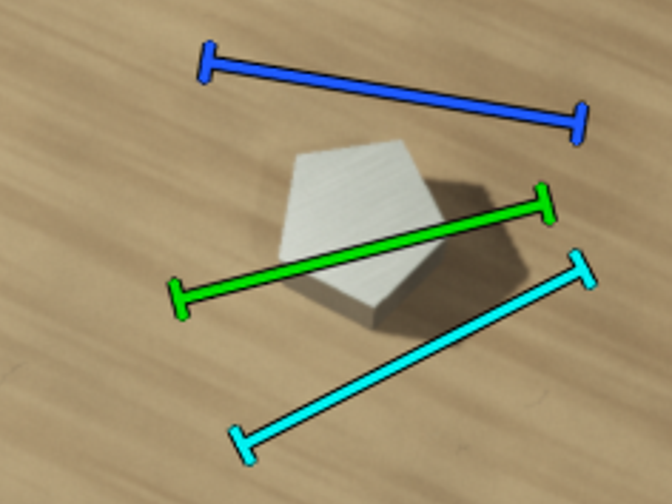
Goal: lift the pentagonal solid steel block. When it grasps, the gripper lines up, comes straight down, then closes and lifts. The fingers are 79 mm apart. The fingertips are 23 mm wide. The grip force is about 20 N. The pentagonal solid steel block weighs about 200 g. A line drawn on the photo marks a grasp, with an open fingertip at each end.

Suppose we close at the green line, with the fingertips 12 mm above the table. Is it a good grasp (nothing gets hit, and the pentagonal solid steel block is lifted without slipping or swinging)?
Yes.
